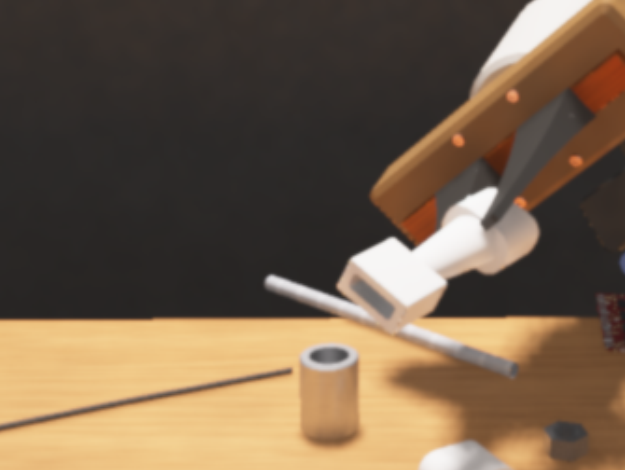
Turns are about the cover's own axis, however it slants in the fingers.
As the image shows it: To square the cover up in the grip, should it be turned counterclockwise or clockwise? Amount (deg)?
Clockwise, 20°

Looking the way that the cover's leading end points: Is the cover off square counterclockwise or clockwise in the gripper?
Clockwise

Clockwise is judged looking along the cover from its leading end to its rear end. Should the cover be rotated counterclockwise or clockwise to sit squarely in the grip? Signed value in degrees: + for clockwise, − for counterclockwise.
+20

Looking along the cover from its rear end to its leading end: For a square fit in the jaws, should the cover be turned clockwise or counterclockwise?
Counterclockwise
